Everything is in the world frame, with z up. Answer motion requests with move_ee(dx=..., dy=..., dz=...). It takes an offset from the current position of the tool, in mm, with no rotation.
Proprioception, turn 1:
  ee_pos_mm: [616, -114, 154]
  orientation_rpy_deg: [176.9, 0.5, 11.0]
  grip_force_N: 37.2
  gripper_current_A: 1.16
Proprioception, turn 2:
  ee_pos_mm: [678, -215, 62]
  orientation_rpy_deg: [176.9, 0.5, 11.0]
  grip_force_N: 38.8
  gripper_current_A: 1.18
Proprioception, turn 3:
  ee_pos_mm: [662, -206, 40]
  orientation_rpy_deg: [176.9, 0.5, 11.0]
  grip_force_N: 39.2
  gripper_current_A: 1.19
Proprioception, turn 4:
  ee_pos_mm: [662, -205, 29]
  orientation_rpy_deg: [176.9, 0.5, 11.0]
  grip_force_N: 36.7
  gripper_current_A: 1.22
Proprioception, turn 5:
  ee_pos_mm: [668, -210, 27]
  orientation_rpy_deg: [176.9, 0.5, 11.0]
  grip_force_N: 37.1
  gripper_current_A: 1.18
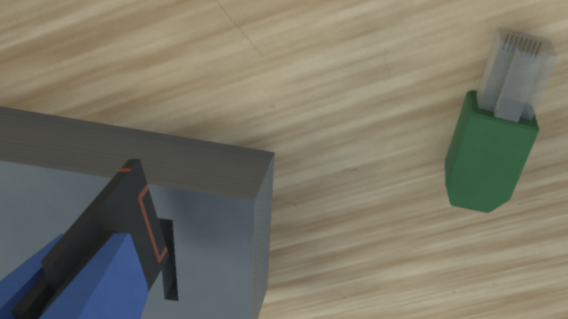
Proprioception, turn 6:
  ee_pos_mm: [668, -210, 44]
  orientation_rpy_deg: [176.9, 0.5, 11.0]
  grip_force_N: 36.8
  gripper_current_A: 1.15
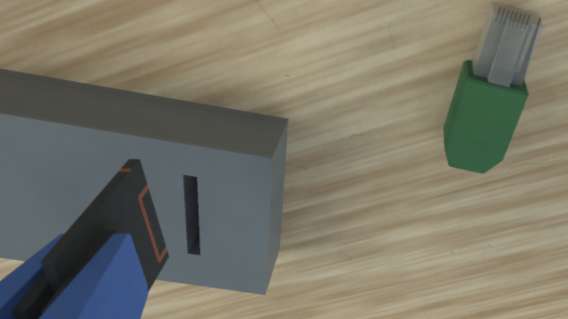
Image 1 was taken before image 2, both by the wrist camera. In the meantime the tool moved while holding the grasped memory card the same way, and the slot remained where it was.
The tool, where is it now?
[668, -210, 44]

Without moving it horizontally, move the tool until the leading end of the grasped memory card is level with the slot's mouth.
move_ee(dx=0, dy=0, dz=-20)

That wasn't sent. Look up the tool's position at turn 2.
[678, -215, 62]
